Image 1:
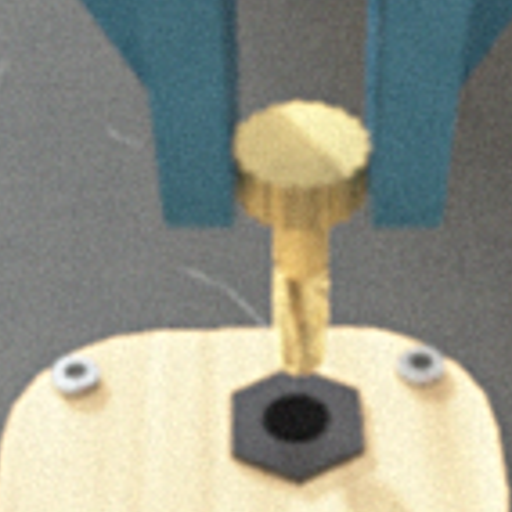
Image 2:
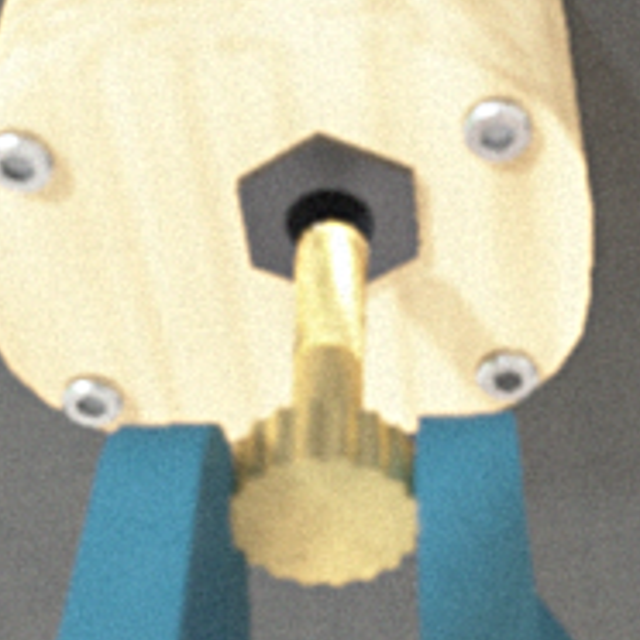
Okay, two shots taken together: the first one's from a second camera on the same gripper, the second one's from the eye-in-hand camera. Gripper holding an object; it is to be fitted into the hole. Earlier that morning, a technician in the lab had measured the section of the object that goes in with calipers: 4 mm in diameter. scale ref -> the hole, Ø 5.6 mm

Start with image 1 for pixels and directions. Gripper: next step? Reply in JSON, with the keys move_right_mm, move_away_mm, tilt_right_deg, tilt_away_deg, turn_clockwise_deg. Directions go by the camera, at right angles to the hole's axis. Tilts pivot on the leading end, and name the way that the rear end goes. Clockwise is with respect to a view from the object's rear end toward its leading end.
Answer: {"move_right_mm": -0.4, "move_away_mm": -2.0, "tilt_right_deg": 0, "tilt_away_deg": 0, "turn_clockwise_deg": 0}
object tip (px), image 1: (301, 356)
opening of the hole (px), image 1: (296, 418)
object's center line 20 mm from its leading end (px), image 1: (301, 155)
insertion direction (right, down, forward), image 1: [0.00, 0.72, 0.69]
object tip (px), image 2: (332, 249)
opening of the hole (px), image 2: (329, 224)
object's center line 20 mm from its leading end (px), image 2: (324, 508)
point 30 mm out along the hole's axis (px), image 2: (317, 616)
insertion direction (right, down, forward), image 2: [-0.02, -0.74, 0.68]
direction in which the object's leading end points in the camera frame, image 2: [-0.02, -0.74, 0.68]
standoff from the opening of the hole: 4.8 mm
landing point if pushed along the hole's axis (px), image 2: (333, 197)
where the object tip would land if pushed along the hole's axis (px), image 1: (301, 399)
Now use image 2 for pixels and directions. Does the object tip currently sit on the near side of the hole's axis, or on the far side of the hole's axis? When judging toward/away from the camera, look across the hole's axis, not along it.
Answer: near side
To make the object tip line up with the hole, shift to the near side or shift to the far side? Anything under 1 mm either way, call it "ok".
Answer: far side
